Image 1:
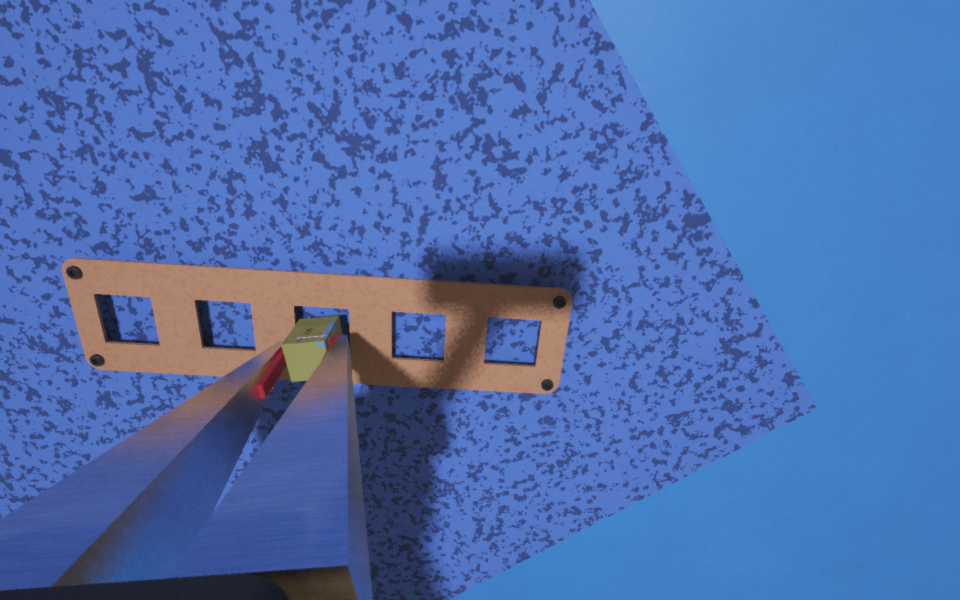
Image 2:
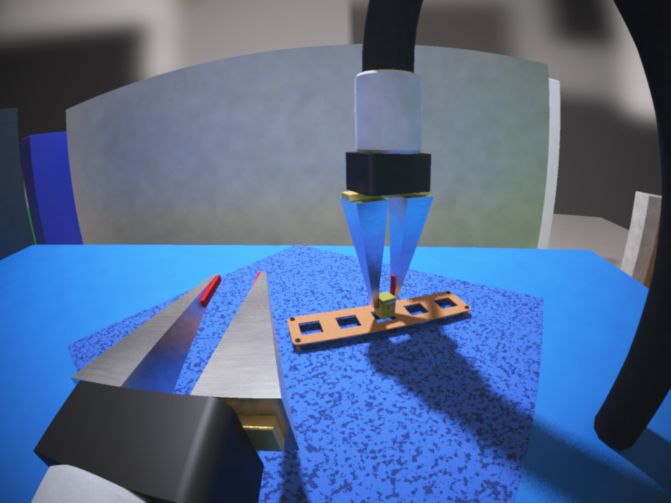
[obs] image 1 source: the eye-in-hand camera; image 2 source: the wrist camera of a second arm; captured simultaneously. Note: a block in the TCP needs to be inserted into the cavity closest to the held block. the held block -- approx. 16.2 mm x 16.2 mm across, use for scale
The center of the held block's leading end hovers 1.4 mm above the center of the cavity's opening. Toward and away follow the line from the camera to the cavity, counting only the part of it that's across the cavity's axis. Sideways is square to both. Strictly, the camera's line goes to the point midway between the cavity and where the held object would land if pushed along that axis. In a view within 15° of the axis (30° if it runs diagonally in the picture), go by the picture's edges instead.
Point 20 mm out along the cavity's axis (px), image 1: (308, 355)
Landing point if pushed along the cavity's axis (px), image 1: (324, 333)
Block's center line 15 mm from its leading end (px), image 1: (313, 352)

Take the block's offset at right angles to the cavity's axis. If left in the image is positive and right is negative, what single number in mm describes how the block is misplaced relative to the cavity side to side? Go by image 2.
-1 mm
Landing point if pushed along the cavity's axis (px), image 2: (384, 315)
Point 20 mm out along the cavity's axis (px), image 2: (384, 299)

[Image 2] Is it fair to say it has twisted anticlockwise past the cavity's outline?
Yes
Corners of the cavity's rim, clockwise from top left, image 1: (293, 305), (349, 309), (350, 356), (297, 353)
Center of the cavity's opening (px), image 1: (322, 331)
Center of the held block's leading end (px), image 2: (384, 314)
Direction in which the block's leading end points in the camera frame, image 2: [0.02, 0.94, 0.34]

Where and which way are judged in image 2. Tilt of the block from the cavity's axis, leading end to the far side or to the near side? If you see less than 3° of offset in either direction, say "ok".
ok

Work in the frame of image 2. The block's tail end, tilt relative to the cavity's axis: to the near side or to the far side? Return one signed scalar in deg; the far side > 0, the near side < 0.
0
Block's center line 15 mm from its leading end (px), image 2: (385, 302)
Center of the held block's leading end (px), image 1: (323, 334)
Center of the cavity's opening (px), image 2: (383, 315)
